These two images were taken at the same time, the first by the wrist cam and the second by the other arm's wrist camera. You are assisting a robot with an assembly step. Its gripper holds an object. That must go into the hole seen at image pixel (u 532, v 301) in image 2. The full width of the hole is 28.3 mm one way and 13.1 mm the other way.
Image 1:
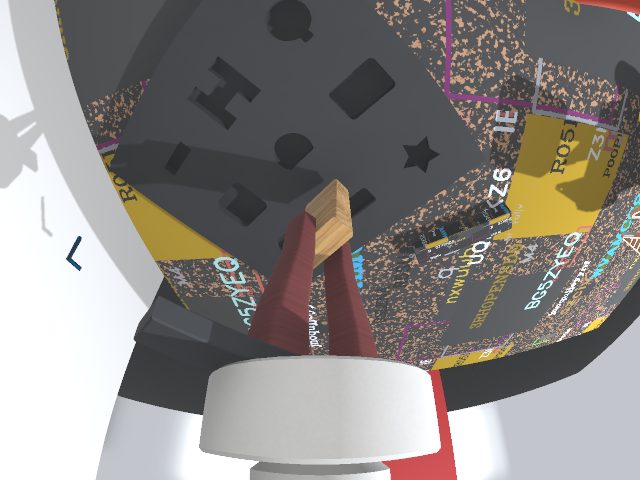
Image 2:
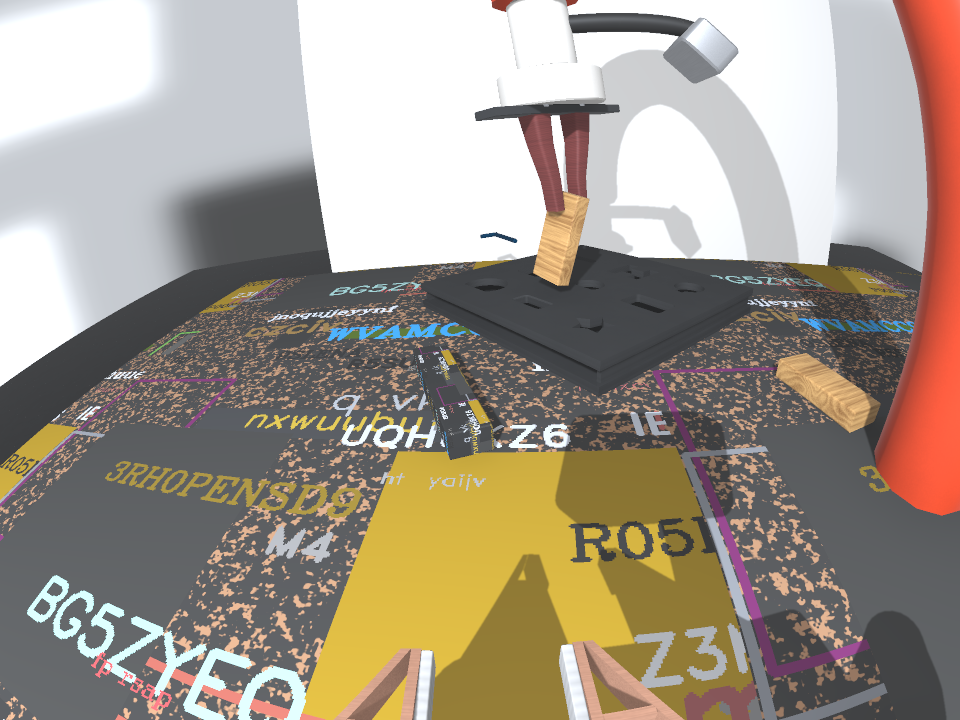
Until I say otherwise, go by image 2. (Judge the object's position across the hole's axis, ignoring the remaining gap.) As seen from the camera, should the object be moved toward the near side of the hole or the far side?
near
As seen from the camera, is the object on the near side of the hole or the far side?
far
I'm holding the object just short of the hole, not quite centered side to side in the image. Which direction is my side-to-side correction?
Leftward.
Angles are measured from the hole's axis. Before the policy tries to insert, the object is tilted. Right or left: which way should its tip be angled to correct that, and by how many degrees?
Right, 15 degrees
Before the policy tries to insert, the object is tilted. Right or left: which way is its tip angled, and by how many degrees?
Left, 15 degrees
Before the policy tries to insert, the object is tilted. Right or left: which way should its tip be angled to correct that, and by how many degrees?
Right, 15 degrees
